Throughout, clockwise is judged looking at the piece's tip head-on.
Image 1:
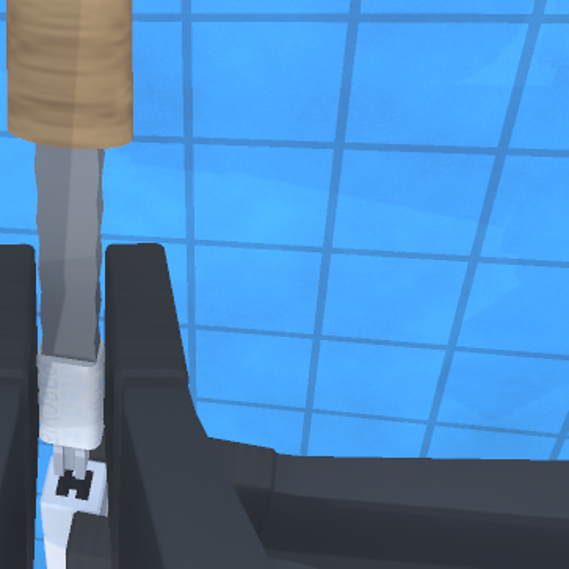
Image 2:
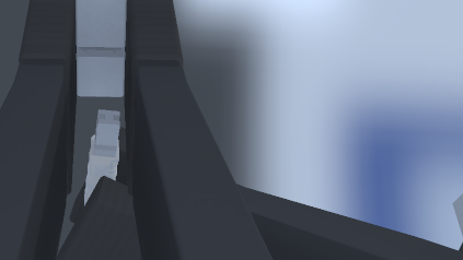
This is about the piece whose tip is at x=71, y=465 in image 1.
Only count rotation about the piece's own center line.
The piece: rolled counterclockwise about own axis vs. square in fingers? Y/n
Yes
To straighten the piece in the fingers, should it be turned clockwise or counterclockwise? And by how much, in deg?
Clockwise, 11 deg
